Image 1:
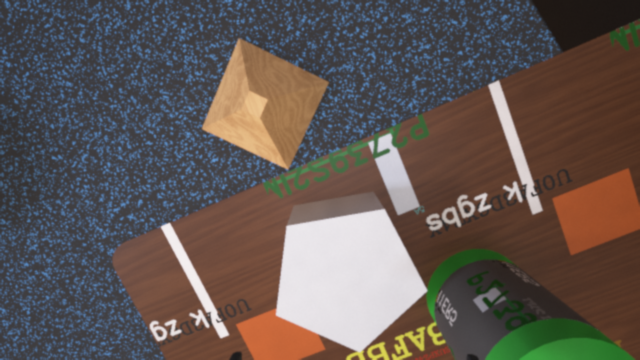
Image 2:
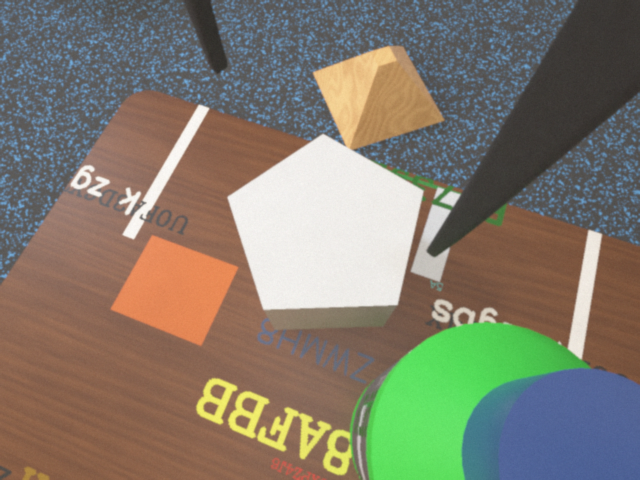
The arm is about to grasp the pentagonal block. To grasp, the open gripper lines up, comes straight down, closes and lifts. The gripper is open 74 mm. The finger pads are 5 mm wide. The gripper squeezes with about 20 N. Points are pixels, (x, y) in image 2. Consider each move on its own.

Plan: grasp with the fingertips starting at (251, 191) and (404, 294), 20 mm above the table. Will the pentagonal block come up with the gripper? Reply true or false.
true

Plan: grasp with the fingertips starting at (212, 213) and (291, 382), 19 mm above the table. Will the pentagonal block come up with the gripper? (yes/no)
no

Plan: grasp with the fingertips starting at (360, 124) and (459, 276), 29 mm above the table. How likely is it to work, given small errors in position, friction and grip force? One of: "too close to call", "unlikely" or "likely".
unlikely

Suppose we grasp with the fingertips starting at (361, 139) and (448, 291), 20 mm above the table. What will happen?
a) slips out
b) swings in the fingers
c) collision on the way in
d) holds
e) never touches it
a

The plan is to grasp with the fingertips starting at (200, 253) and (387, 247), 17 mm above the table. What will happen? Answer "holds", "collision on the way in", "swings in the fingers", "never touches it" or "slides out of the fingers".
collision on the way in

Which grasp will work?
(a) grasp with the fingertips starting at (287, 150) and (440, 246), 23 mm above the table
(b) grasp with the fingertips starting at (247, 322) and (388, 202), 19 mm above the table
(a)

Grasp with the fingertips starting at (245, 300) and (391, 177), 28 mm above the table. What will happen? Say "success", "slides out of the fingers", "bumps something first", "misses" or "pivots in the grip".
success

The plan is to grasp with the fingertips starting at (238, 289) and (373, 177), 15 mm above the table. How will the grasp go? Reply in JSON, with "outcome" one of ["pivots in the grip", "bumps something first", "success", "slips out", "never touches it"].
{"outcome": "success"}

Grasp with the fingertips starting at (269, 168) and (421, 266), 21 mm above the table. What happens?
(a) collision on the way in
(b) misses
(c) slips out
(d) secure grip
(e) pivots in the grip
d

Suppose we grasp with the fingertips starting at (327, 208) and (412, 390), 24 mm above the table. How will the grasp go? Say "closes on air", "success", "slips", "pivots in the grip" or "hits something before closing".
hits something before closing

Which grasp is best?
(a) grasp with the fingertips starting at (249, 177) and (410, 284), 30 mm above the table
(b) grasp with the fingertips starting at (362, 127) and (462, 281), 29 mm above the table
(a)
